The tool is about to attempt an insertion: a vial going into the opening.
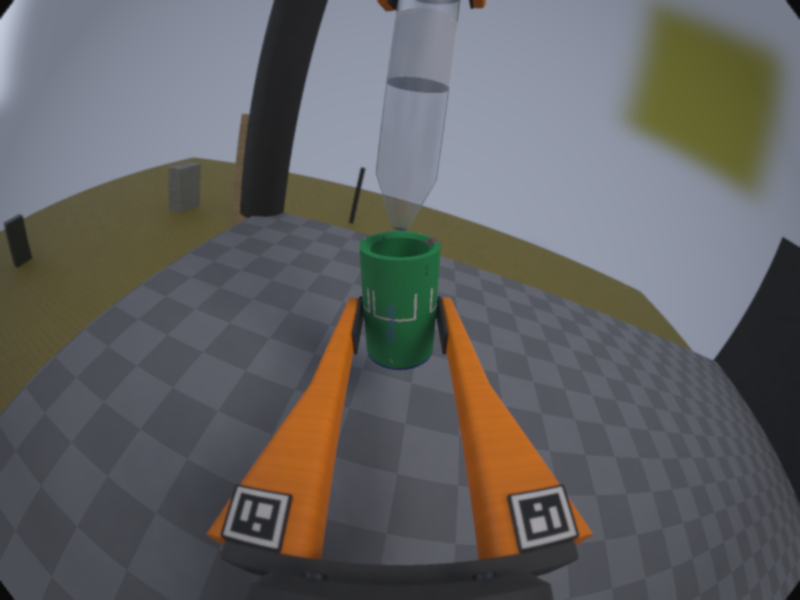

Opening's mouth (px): (399, 243)
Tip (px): (399, 229)
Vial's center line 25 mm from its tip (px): (406, 176)
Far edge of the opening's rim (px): (399, 233)
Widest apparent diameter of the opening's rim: 60 px
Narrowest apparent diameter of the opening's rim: 21 px
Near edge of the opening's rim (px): (399, 255)
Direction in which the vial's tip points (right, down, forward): [-0.12, 0.89, 0.44]
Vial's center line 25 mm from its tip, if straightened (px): (400, 176)
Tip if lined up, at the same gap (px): (399, 229)
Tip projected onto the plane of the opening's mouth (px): (399, 243)

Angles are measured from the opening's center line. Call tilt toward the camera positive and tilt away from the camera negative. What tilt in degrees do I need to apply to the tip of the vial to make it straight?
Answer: -5°

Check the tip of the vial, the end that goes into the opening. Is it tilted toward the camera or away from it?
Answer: Toward the camera

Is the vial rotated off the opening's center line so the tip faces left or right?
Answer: Left

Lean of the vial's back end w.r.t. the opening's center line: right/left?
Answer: Right
